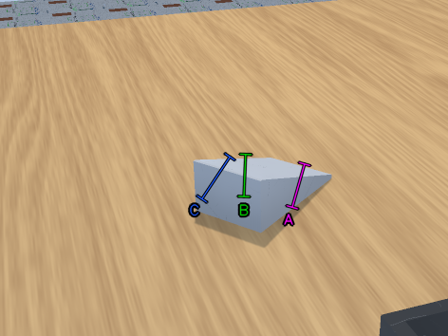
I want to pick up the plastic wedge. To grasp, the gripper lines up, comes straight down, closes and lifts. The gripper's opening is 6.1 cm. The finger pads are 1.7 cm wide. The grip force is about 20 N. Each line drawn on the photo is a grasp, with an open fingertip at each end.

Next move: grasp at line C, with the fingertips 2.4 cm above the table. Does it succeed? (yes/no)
no
